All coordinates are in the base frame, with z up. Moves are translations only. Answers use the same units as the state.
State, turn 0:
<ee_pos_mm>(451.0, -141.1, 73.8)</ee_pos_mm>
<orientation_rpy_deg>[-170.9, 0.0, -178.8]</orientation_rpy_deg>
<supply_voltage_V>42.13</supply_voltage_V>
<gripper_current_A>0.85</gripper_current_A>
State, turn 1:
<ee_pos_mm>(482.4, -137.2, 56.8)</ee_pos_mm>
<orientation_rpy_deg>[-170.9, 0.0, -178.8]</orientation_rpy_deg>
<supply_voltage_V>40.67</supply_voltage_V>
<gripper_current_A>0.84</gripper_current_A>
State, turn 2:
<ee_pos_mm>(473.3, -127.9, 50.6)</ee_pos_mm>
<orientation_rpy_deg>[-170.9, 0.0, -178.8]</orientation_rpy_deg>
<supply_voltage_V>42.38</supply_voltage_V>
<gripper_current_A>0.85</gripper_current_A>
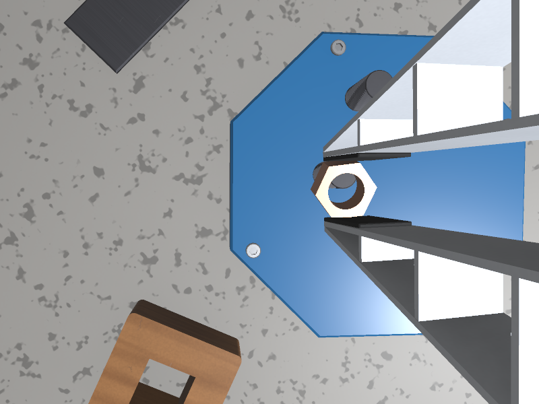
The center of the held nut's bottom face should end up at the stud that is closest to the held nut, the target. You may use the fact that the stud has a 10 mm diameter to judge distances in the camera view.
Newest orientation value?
[-170.9, 0.0, -178.8]

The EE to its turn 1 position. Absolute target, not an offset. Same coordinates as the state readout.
(482.4, -137.2, 56.8)

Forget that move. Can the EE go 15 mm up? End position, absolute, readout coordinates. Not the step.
(473.3, -127.9, 65.6)
